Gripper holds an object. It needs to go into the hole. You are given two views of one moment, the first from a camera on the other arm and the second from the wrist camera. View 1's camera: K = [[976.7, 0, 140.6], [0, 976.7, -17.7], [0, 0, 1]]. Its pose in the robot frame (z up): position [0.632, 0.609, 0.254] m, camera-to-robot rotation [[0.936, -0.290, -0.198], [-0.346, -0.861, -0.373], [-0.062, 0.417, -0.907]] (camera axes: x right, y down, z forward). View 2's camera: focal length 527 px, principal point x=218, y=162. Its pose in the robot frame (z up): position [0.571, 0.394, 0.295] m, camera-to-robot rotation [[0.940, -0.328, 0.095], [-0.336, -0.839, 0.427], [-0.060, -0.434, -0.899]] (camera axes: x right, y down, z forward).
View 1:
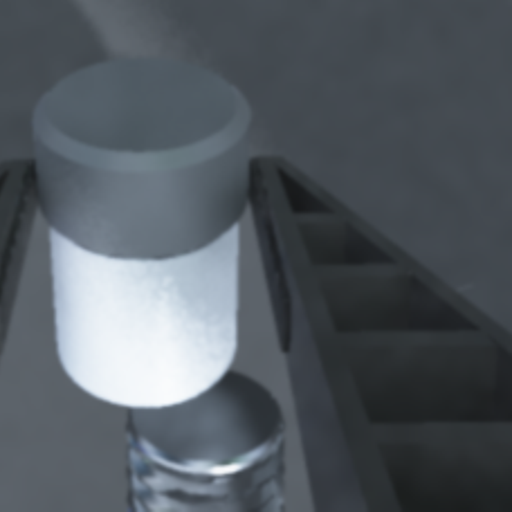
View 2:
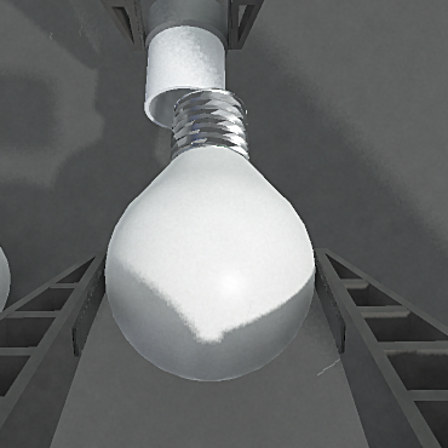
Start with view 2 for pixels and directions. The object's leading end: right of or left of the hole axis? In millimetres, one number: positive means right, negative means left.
9

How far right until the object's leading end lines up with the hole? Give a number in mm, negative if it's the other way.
-9
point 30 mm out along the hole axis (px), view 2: x=183, y=183
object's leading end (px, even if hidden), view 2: x=209, y=112

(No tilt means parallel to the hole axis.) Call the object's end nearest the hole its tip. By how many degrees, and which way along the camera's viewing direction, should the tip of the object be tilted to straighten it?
9.3° toward the camera

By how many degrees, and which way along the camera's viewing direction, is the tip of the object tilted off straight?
9.3° away from the camera
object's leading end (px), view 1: x=204, y=410
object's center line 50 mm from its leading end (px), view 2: x=210, y=239
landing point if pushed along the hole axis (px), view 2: x=209, y=95
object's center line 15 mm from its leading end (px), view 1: x=205, y=490
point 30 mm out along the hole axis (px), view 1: x=149, y=469
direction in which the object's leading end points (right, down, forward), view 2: [-0.01, -0.79, 0.61]

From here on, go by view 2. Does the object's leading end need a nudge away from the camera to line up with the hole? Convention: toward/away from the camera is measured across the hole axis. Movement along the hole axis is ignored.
yes

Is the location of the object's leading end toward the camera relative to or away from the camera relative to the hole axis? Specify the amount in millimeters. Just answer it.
toward, 9 mm
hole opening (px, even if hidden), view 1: x=146, y=336
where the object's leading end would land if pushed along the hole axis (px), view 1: x=204, y=376
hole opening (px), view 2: x=185, y=110

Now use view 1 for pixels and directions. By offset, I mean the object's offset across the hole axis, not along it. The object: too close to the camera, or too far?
Too close

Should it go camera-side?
No.

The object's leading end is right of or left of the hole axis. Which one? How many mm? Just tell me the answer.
right, 9 mm

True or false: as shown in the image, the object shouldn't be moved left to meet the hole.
False
